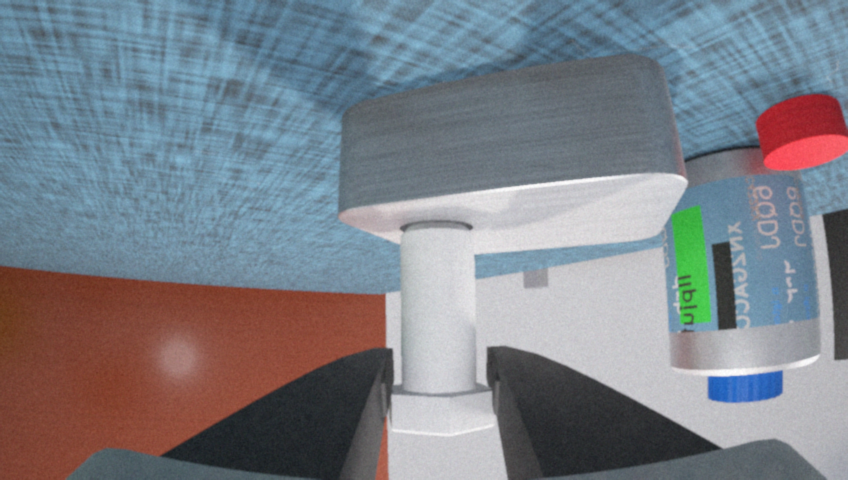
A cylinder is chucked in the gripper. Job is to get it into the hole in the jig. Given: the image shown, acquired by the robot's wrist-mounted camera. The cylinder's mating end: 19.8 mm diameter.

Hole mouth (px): (436, 228)
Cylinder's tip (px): (436, 229)
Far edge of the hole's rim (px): (436, 235)
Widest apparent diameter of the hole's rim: 74 px
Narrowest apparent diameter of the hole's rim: 16 px
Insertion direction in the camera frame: [-0.01, -0.98, 0.19]
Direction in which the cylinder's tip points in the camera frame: [-0.01, -0.98, 0.19]
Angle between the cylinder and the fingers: 69.5 degrees
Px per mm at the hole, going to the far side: 0.8
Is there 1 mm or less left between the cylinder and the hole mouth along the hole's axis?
Yes
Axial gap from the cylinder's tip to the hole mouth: 0.2 mm
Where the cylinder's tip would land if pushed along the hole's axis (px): (436, 228)
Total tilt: 0.1 degrees
